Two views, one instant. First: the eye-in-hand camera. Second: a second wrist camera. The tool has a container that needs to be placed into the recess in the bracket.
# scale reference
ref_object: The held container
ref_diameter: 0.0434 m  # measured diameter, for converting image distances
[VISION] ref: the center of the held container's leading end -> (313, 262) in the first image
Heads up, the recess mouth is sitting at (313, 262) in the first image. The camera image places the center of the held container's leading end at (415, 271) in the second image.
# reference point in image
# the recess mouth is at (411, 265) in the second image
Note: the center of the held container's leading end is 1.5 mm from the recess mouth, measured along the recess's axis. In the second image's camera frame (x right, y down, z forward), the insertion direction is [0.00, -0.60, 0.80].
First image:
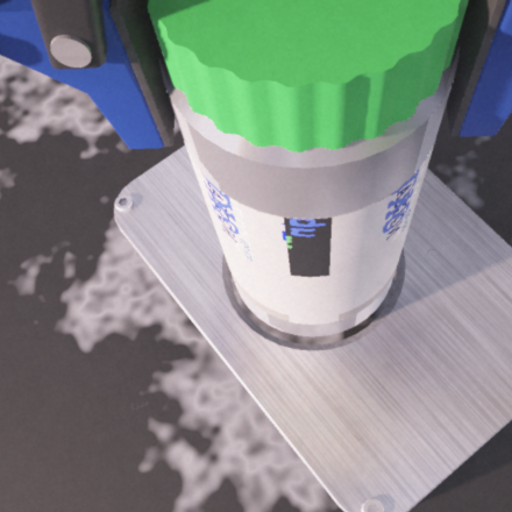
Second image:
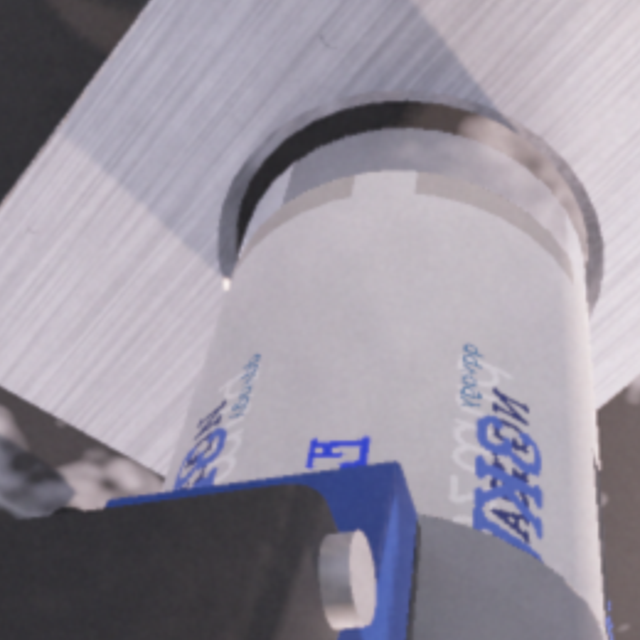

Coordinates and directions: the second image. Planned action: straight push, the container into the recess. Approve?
Yes. It's lined up and straight, so slide it straight in.
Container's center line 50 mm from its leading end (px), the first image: (310, 151)
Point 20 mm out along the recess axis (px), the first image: (312, 228)
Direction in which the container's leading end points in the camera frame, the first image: [0.04, 0.33, 0.94]
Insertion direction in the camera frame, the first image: [0.05, 0.33, 0.94]
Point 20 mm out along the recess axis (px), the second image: (400, 362)
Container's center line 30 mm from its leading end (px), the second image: (396, 427)
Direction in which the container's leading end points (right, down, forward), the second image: [0.00, -0.60, 0.80]
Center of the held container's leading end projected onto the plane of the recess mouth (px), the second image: (416, 264)
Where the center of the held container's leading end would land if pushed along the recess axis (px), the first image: (313, 264)
